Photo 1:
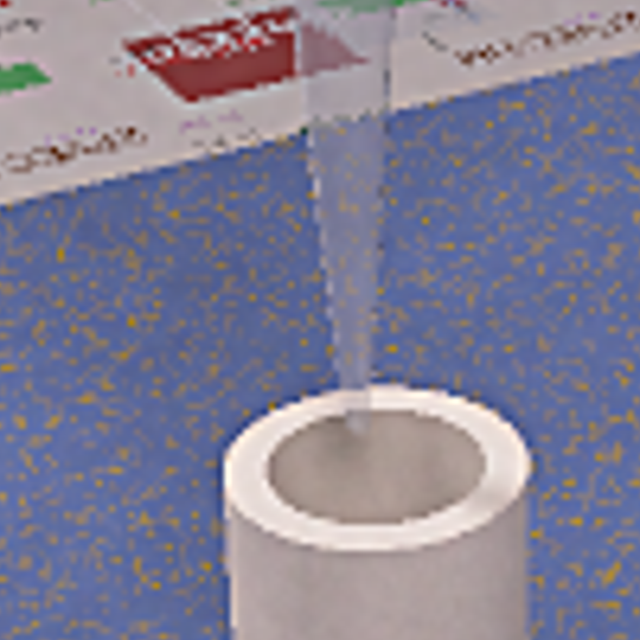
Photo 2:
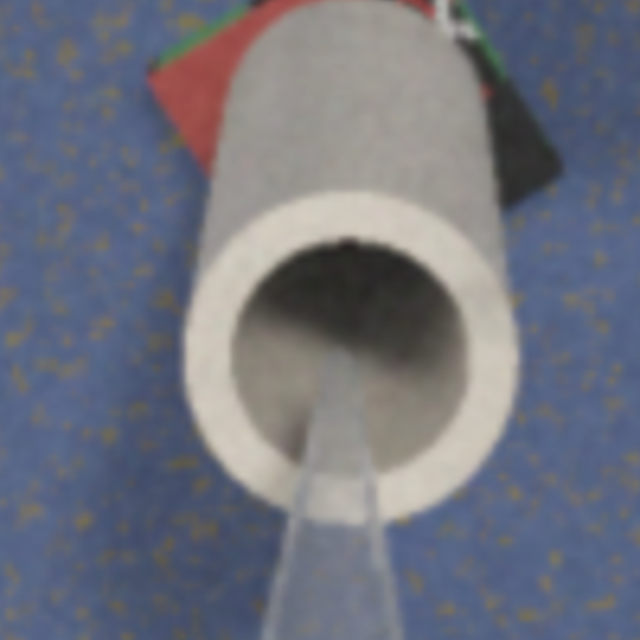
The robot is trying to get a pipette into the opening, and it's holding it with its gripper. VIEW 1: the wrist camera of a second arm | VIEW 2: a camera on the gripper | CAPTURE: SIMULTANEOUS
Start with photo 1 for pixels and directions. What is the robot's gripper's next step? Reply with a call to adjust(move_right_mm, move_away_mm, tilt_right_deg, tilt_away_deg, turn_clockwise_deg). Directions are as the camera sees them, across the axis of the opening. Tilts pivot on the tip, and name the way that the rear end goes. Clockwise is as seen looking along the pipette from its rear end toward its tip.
adjust(1.3, 0.5, 0, 0, 0)
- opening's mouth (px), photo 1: [376, 465]
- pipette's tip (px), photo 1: [357, 426]
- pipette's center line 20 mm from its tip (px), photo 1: [349, 196]
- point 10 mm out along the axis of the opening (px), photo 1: [372, 354]
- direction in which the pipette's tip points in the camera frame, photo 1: [-0.01, 0.90, 0.43]
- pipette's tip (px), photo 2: [340, 362]
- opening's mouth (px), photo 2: [350, 358]
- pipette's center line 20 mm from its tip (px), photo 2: [336, 493]
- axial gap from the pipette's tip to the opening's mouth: 3.9 mm
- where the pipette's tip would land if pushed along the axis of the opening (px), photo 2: [341, 340]
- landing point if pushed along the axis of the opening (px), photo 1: [359, 469]

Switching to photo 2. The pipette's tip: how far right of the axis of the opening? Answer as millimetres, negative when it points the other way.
-0.7

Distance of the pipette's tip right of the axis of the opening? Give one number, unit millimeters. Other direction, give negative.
-0.7

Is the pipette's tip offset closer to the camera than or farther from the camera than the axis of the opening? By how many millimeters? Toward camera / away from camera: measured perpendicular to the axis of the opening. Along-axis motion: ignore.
1.2 mm closer
